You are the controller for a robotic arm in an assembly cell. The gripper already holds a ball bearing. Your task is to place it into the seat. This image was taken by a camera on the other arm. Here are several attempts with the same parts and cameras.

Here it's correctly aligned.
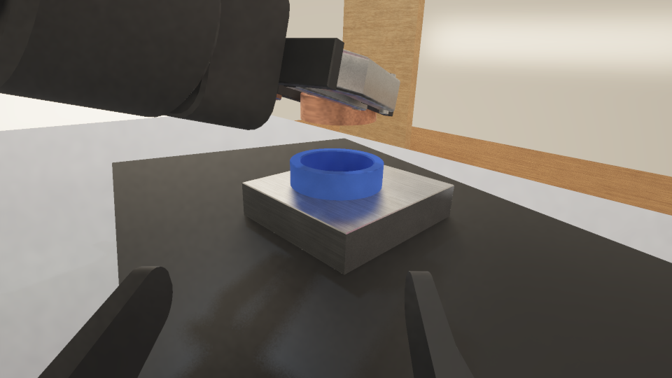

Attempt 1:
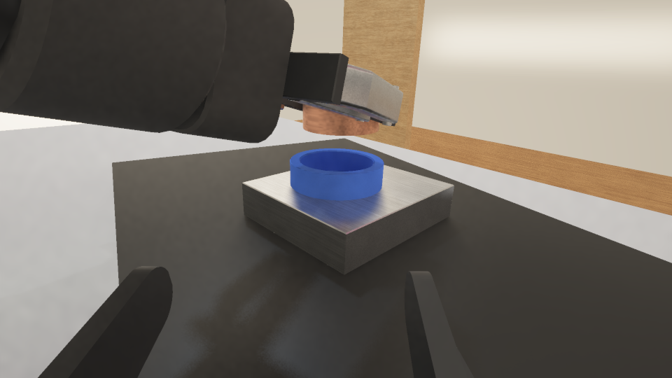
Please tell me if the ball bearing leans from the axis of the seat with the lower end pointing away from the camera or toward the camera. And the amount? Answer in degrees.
0°

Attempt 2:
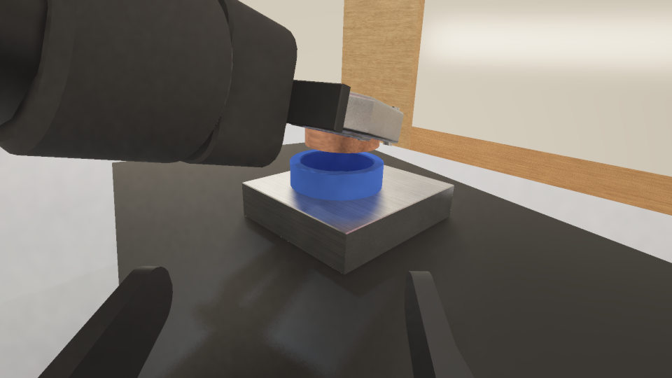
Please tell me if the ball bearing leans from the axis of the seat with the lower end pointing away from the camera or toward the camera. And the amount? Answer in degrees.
0°

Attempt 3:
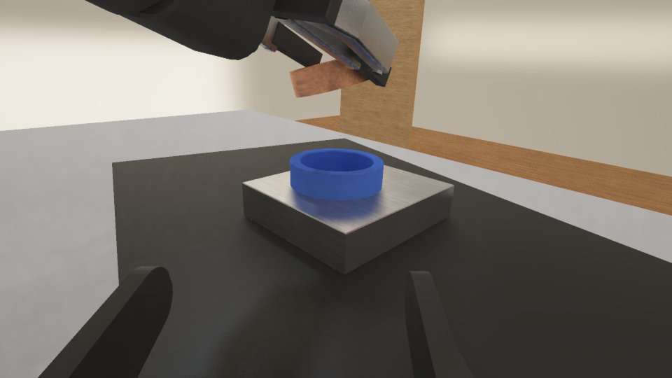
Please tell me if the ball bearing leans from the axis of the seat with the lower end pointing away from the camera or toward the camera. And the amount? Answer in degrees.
0°
